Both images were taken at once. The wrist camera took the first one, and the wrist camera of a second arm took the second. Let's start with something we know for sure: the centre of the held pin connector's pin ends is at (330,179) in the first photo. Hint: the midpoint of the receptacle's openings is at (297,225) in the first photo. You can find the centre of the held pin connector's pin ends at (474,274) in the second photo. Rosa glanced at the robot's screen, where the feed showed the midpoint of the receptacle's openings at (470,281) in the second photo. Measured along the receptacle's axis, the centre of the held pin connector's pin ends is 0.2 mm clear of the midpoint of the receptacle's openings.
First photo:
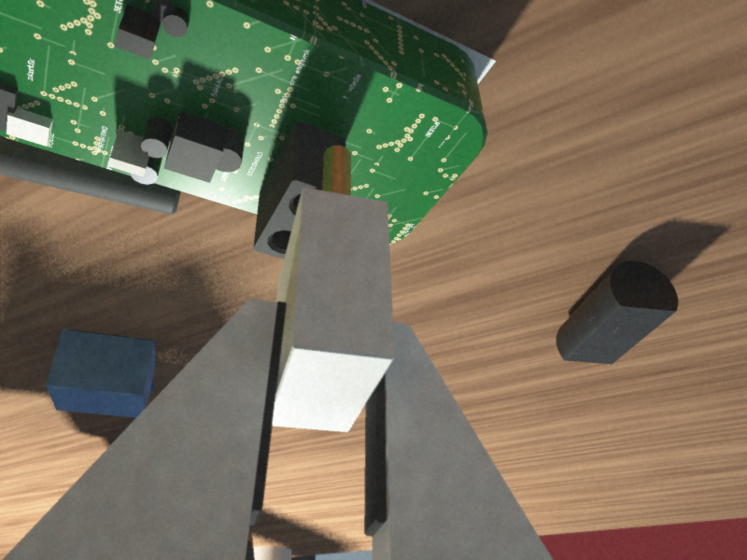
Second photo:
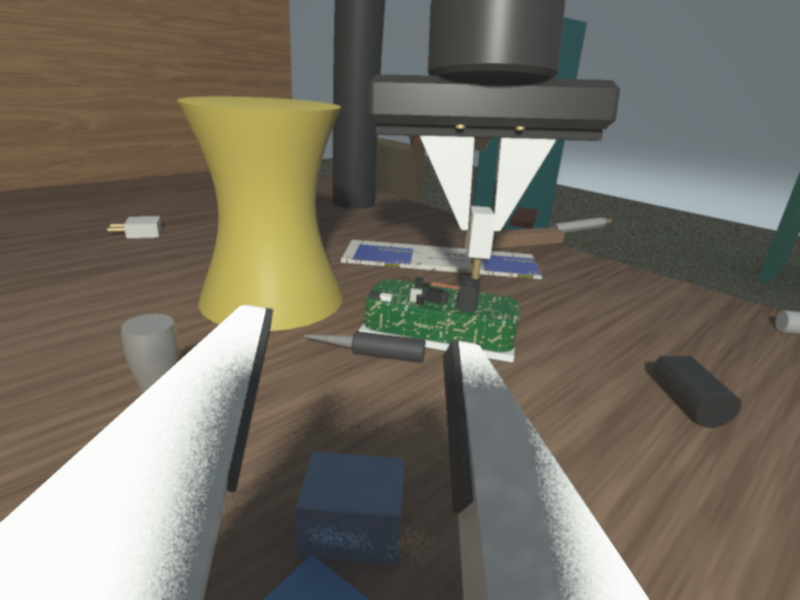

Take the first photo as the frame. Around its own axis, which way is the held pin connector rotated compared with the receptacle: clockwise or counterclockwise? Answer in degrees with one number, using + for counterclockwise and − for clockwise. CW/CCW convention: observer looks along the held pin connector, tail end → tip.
12.2
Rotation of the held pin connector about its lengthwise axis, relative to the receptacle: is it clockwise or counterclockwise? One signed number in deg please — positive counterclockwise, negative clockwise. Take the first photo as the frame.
12.2
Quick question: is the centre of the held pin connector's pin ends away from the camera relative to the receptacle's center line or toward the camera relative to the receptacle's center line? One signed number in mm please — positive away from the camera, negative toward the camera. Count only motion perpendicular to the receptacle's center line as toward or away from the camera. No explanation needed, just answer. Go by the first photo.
-13.1
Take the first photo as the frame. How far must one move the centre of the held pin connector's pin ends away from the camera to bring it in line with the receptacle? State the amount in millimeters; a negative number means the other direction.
13.1
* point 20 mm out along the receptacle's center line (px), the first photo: (292,311)
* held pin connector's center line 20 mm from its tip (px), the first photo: (327,269)
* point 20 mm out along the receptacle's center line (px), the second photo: (474,250)
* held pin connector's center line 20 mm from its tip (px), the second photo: (477,244)
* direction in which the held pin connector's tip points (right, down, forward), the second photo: [-0.07, 0.93, 0.36]
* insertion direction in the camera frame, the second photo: [-0.07, 0.93, 0.36]
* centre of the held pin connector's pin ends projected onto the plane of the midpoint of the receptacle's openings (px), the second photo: (474,275)
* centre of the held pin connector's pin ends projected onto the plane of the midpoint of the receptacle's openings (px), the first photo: (330,179)
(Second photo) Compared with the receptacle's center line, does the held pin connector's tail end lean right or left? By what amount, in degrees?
left, 0.4°
